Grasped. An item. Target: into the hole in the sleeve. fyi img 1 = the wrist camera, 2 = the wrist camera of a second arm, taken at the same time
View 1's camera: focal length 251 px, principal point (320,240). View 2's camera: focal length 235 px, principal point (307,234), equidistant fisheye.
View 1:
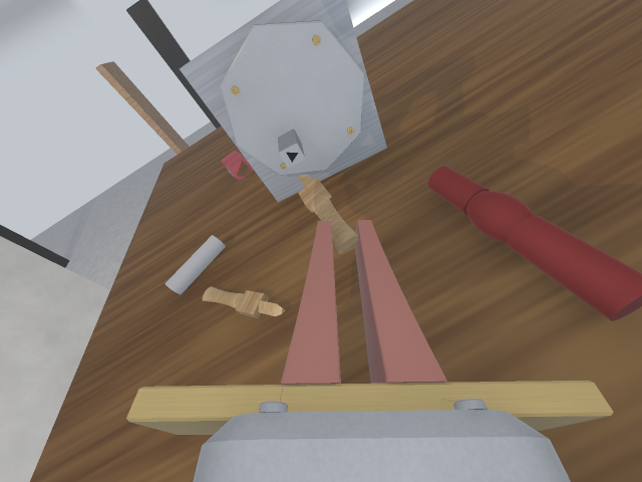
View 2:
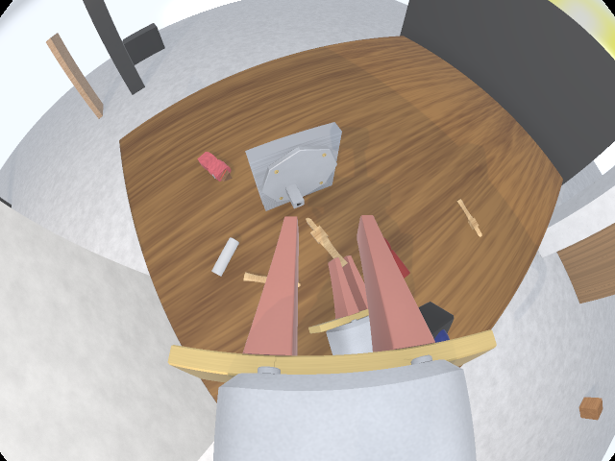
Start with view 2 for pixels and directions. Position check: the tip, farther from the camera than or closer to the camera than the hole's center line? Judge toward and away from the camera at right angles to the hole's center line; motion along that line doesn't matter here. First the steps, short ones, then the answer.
View 2: tip at (306,218), hole at (298,204)
View 1: tip at (301,176), hole at (292,155)
Let g be the gap along the axis, d the offset away from view 2's camera, and s the offset to the right in view 2
s ≈ 0.3 mm
In view 2 it looks 16.4 mm out along the axis: 0.9 g + 0.44 d = 16.4
In view 1 it looks 10.9 mm out along the axis: 0.42 g + 0.77 d - 0.48 s = 10.9
Solving: g = 15.3 mm, d = 6.0 mm
Final answer: Farther
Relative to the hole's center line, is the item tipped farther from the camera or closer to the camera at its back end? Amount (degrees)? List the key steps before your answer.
If it were straight, the item would be seen about 68° from end-on
It's seen about 71° from end-on
Its back end leans 71 - 68 = 3° farther from the camera, so its tip points closer to the camera
Final answer: 3° farther
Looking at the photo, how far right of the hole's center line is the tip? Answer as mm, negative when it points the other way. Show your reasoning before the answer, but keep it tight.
Tip at (306,218), hole at (298,204)
Gap along the axis ≈ 15.3 mm
Pushed straight in, it lands at (300,206)
Its miss has a component of 0.3 px right
Scale that way ≈ 0.97 px/mm
Offset = 0.3 / 0.97 = 0.3 mm
Final answer: 0.3
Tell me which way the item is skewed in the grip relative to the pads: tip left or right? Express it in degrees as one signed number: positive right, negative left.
-19
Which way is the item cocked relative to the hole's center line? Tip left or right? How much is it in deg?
11° left
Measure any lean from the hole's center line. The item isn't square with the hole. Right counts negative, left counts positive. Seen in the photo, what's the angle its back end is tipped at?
-11°
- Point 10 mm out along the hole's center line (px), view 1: (293,164)
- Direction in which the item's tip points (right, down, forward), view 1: [-0.33, -0.59, 0.74]
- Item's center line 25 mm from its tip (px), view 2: (321,237)
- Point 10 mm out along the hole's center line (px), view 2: (302,212)
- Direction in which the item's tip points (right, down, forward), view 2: [-0.59, -0.76, 0.27]
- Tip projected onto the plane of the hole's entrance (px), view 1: (299,163)
